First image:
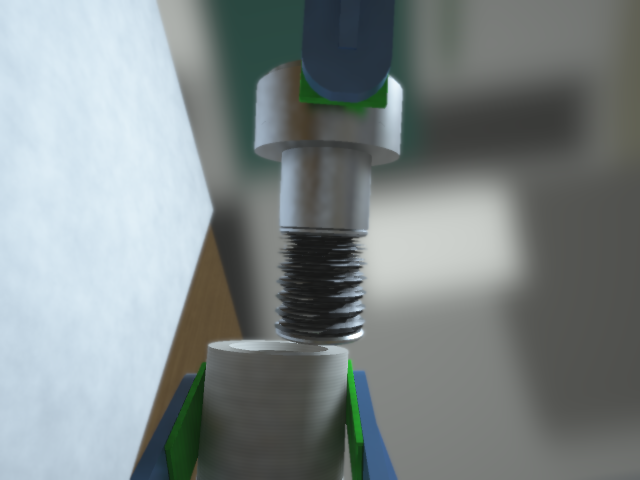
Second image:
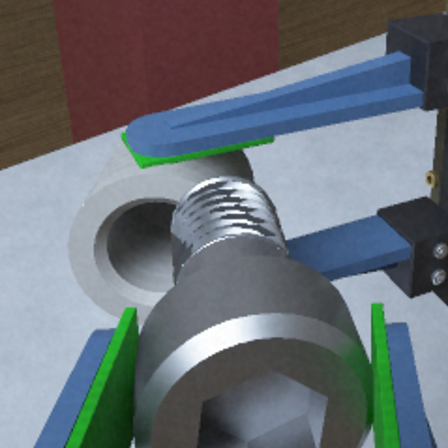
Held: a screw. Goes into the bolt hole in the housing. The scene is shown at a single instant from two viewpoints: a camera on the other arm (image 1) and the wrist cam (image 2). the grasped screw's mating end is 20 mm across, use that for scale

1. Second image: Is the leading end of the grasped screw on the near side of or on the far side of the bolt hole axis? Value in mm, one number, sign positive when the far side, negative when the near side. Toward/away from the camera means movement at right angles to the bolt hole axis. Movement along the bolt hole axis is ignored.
-13.0
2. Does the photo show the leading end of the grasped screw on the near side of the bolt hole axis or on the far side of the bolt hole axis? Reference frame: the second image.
near side
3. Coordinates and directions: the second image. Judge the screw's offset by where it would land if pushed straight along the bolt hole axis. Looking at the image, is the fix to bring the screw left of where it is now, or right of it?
The fix is to bring it left.
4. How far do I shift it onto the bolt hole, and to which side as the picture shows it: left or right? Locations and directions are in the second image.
10.6 mm to the left
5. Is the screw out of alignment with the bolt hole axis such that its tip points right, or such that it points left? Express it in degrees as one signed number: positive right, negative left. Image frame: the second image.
-10
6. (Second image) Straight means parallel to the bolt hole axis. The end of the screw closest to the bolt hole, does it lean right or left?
It leans left.
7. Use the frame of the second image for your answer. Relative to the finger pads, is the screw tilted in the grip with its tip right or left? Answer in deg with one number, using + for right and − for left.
-12
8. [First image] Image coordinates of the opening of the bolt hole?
(279, 346)
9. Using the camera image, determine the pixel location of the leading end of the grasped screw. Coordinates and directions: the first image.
(319, 333)
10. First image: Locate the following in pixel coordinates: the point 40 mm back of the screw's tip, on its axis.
(327, 150)
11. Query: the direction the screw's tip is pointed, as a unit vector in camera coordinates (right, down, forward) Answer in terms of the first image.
[-0.04, 1.00, 0.02]
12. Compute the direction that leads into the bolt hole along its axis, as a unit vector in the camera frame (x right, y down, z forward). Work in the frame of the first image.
[-0.05, 0.99, -0.16]
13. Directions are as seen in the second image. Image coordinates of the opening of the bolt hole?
(157, 253)
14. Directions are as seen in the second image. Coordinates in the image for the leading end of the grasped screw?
(224, 220)
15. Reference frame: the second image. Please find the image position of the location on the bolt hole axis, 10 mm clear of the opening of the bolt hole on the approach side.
(147, 281)
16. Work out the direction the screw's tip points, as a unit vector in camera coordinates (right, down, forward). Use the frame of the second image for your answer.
[-0.24, -0.32, 0.91]
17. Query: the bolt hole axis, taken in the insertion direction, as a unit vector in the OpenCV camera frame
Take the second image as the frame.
[-0.06, -0.32, 0.94]
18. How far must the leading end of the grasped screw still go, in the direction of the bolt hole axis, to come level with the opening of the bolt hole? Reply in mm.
4.5 mm
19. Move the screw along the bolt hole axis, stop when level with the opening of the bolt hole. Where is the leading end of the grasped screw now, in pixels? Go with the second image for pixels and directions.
(226, 209)
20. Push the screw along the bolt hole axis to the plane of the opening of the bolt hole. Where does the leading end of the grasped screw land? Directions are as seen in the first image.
(318, 355)
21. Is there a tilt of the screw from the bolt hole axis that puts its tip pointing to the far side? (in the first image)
yes
